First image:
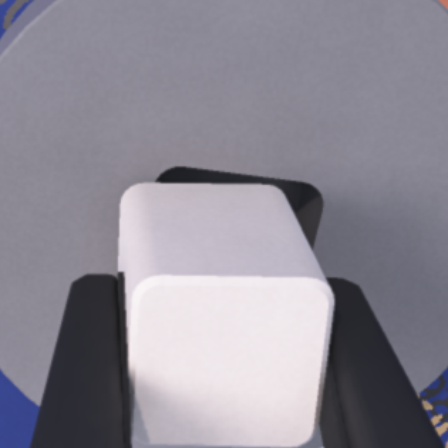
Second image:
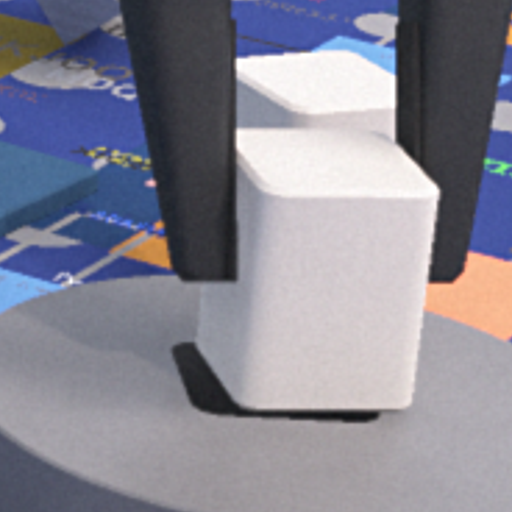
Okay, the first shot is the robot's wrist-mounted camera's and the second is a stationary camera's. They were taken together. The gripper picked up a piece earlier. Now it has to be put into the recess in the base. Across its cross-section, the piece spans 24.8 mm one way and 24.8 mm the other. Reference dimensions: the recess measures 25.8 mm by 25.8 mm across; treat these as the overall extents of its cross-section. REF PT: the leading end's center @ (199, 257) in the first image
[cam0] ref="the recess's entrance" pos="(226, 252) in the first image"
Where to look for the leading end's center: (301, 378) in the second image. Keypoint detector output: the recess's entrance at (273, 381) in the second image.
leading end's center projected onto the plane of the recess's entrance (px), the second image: (301, 379)
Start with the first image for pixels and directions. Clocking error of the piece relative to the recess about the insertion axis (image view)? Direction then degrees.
CCW 7 deg
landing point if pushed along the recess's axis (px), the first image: (199, 256)
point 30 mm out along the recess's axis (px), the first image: (258, 352)
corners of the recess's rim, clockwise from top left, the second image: (166, 340), (349, 349), (385, 424), (194, 414)
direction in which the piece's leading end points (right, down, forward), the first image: [0.02, -0.39, 0.92]
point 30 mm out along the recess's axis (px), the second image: (297, 177)
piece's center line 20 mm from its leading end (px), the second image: (317, 243)
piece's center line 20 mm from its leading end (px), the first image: (215, 320)
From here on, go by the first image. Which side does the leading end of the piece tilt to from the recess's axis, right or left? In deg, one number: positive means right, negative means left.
0
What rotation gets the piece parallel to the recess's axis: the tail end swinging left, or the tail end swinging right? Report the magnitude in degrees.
0 degrees
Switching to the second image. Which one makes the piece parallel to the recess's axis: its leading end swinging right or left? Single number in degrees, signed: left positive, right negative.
0
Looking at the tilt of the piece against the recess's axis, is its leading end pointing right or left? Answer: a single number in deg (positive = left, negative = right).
0
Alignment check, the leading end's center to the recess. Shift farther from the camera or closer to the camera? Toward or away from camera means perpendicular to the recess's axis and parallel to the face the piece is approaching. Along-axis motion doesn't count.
closer
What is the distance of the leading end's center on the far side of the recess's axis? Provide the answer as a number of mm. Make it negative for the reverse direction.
2.1
